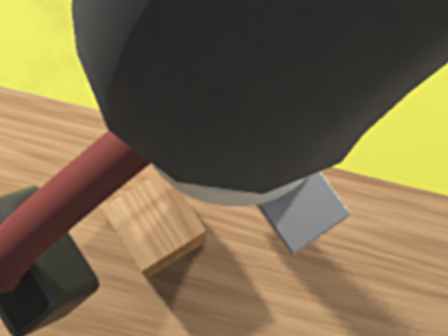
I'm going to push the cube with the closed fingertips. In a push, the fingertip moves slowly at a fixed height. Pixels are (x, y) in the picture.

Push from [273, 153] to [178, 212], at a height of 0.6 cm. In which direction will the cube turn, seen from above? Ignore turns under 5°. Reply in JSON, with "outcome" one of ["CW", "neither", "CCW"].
{"outcome": "neither"}
